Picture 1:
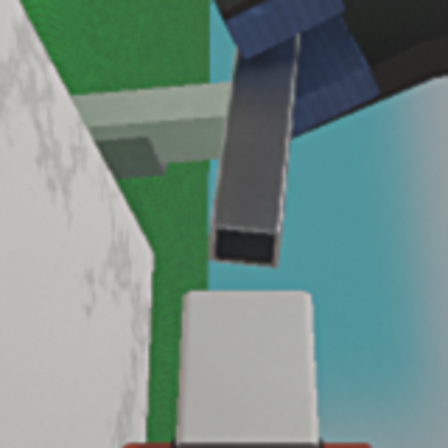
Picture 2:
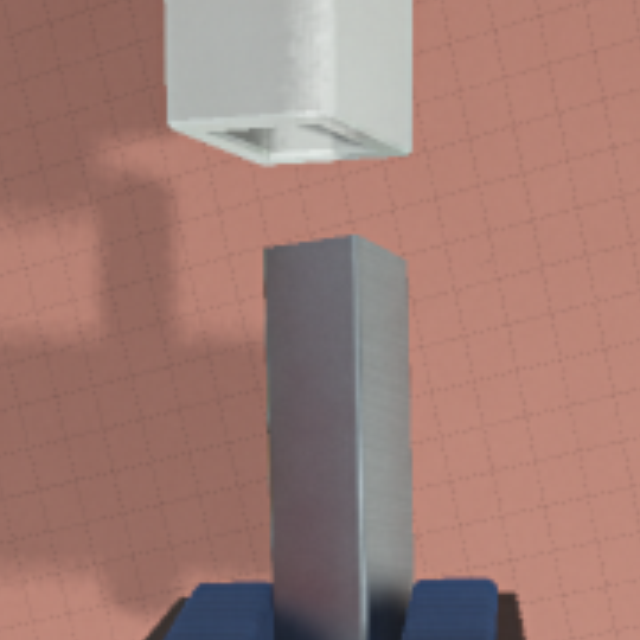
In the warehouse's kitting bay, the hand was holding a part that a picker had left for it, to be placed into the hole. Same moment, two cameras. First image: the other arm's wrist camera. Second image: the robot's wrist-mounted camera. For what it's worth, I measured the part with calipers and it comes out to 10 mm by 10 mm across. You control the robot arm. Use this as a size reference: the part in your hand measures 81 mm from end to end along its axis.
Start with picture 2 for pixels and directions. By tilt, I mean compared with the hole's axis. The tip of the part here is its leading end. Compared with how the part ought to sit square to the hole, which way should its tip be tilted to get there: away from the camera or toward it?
Toward it
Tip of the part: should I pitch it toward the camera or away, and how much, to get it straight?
Toward, 7°
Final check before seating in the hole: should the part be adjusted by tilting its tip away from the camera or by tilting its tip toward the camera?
It should be adjusted by tilting its tip 7° toward the camera.
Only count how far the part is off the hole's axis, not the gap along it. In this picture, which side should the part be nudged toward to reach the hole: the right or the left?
It should be nudged toward the left.
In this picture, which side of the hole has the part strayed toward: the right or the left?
It has strayed toward the right.
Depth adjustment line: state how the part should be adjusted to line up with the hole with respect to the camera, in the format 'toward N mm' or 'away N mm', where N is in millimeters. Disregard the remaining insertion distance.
away 1.7 mm
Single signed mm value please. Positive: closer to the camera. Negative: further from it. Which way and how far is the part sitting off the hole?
1.7
